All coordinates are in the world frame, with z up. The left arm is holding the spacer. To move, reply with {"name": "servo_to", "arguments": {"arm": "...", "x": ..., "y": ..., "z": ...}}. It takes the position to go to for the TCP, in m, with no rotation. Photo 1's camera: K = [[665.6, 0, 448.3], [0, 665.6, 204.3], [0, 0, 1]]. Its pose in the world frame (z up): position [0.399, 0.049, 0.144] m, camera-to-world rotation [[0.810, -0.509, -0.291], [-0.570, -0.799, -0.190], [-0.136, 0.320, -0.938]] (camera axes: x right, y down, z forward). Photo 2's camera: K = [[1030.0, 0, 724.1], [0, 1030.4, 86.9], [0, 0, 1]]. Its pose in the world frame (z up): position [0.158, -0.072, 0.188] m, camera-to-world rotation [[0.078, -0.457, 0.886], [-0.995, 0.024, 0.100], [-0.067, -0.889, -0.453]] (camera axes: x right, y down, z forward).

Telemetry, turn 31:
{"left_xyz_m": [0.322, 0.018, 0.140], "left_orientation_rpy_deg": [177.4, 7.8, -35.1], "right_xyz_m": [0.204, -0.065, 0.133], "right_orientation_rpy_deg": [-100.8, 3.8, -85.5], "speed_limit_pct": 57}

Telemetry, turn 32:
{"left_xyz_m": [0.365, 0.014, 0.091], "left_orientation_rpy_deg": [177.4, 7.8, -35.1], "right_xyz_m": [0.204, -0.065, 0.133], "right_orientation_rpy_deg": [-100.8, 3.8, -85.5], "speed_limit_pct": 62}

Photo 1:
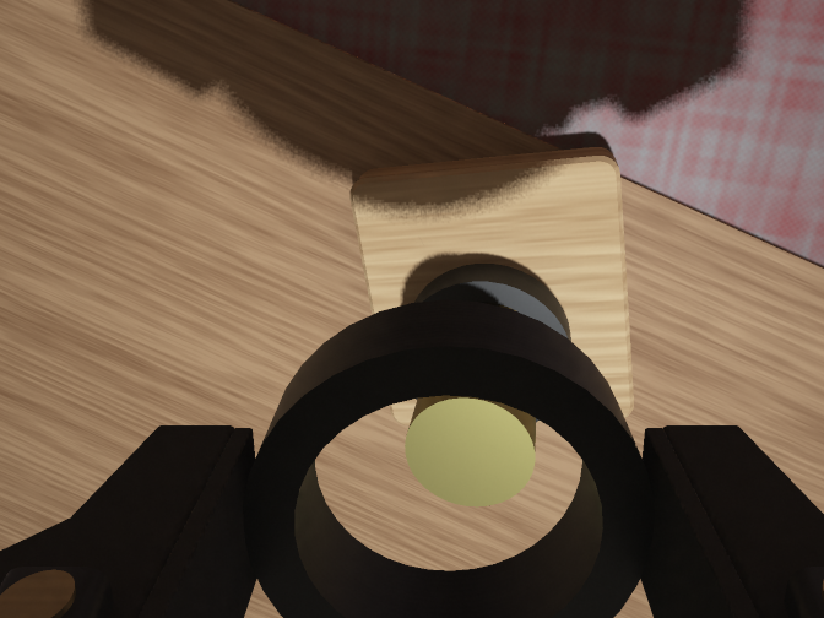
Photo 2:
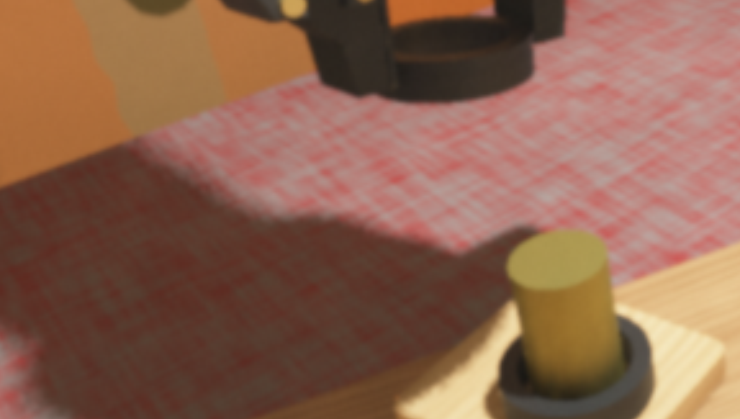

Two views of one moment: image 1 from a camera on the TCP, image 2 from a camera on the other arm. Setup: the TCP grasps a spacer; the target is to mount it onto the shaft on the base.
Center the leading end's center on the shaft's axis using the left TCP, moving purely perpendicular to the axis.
{"name": "servo_to", "arguments": {"arm": "left", "x": 0.347, "y": -0.010, "z": 0.091}}
